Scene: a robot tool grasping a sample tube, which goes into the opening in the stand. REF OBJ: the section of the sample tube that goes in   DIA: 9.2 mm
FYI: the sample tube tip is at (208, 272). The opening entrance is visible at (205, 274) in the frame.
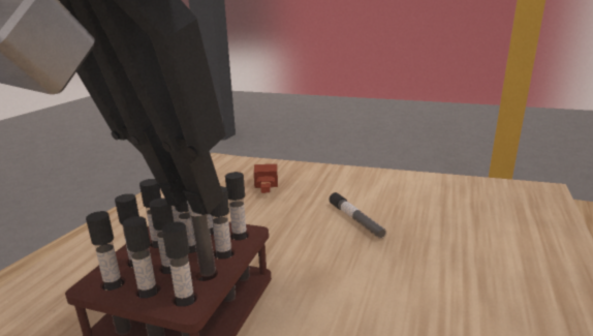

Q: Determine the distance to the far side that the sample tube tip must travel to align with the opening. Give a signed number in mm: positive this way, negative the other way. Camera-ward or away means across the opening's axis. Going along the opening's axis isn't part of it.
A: 1

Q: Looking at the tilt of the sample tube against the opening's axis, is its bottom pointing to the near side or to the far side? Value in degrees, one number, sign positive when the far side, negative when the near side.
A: -2

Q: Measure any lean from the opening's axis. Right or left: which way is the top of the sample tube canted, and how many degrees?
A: Left, 2 degrees
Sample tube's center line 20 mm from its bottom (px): (202, 241)
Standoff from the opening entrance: 1 mm
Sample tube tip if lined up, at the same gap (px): (205, 271)
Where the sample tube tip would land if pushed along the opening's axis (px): (208, 274)
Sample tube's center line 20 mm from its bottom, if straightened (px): (204, 241)
